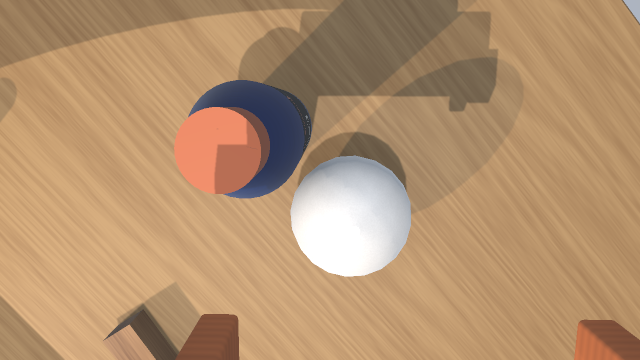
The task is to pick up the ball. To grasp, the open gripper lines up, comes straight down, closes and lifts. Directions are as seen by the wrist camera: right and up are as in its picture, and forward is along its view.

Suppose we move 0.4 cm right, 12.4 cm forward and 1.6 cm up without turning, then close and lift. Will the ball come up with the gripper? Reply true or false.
false
